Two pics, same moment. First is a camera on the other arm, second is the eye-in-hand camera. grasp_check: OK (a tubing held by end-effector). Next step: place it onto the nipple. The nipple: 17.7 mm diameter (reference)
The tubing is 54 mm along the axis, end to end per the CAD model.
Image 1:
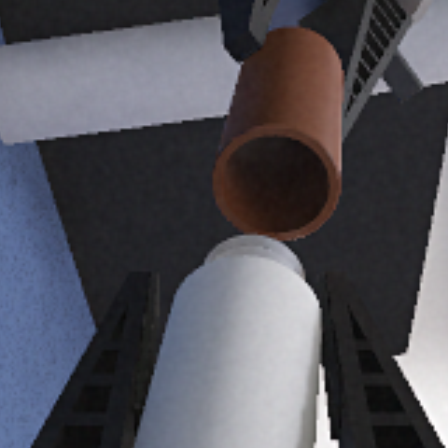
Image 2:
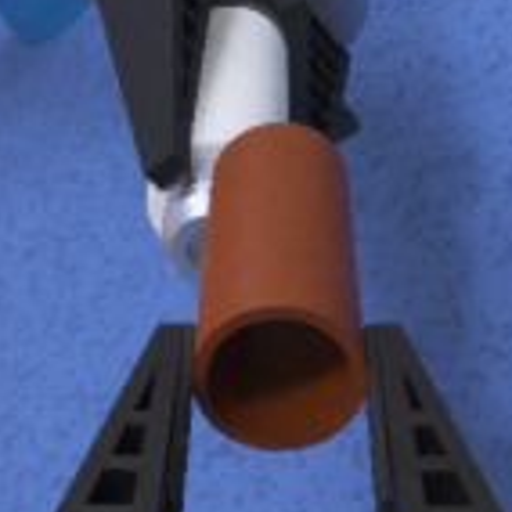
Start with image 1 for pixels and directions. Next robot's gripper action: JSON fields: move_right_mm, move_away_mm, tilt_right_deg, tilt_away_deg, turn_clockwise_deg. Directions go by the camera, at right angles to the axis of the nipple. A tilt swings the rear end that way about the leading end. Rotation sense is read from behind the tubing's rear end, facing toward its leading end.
{"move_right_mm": -1.3, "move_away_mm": 16.2, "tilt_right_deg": 0, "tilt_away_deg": 0, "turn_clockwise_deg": 0}
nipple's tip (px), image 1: (254, 269)
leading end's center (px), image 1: (275, 185)
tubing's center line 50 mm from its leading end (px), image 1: (290, 82)
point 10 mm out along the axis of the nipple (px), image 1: (259, 241)
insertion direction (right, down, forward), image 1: [-0.09, 0.53, -0.84]
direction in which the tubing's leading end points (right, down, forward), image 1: [-0.09, 0.53, -0.84]
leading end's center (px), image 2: (280, 184)
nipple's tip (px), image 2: (213, 251)
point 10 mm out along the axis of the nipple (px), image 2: (210, 283)
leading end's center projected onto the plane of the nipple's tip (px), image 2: (280, 182)
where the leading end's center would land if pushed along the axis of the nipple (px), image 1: (275, 186)
